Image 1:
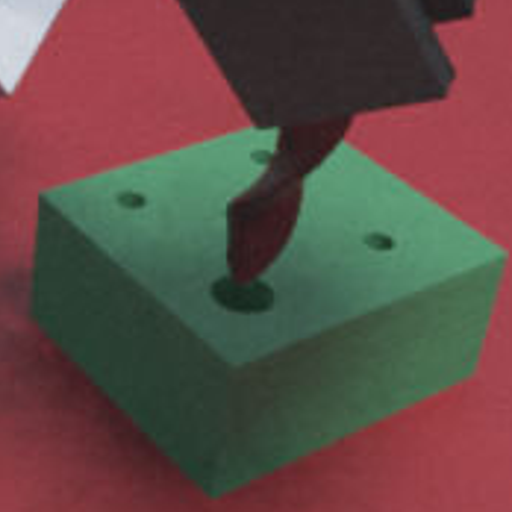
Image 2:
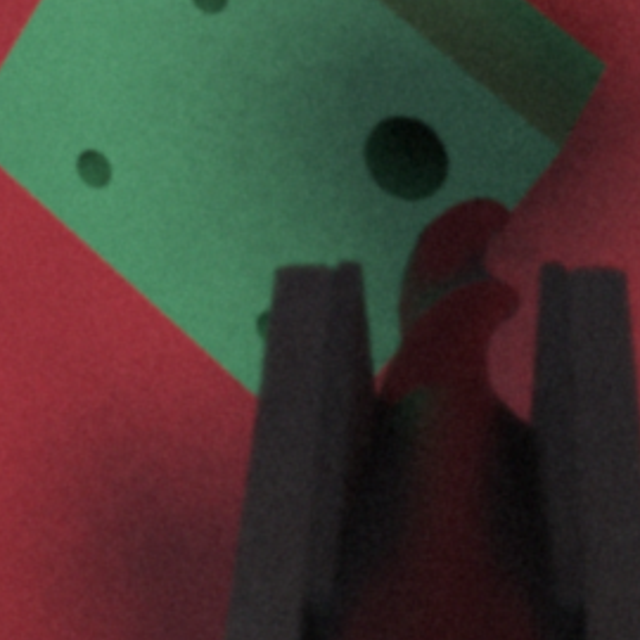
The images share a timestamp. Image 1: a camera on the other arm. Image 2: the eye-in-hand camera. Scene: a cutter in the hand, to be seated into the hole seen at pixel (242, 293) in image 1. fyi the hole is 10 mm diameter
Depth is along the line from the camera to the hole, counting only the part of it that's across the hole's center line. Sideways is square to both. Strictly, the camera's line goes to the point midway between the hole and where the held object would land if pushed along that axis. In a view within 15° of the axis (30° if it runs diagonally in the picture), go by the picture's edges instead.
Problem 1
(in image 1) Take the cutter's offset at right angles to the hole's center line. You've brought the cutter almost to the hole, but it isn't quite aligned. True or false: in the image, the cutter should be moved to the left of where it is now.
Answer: False
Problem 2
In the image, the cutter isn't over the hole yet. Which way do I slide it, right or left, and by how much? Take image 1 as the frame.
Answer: Right, 1.2 mm
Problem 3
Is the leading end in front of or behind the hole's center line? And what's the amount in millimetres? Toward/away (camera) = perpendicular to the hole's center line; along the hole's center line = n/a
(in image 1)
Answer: 11.0 mm in front
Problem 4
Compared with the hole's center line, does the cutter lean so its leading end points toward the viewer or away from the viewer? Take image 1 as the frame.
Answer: away
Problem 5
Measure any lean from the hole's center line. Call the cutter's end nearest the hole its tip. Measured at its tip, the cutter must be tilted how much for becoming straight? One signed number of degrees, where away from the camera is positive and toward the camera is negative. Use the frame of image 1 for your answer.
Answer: -18.6°
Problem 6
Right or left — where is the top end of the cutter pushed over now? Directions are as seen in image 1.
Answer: It is pushed over to the right.
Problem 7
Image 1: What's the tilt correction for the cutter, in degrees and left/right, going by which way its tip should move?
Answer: 10.3° right
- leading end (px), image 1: [240, 257]
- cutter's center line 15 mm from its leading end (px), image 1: [271, 194]
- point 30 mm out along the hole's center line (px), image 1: [271, 124]
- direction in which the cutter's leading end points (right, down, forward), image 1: [-0.20, 0.61, 0.77]
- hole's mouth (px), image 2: [406, 158]
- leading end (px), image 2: [462, 228]
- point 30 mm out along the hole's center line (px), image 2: [287, 302]
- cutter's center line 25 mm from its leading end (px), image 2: [458, 317]
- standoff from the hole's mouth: 14.3 mm
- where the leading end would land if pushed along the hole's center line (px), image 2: [502, 166]
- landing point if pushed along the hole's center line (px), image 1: [227, 336]
